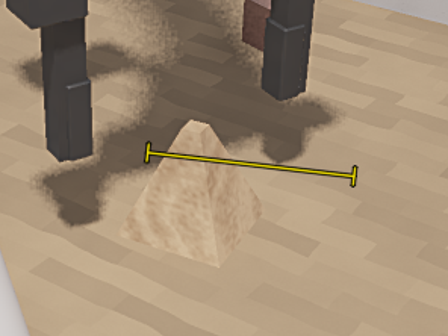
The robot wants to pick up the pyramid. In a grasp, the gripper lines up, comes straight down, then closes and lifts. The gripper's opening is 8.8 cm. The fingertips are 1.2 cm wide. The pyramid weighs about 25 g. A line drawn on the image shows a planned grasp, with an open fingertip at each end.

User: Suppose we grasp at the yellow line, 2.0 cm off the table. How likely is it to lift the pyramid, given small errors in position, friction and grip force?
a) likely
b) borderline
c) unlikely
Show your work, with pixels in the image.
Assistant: Open fingertips: [147, 152] and [354, 176]
Way in: clear.
The fingers overlap it by 0.9 cm from their tips.
They meet a corner or a slope.
That's too steep for friction to hold.
Answer: c
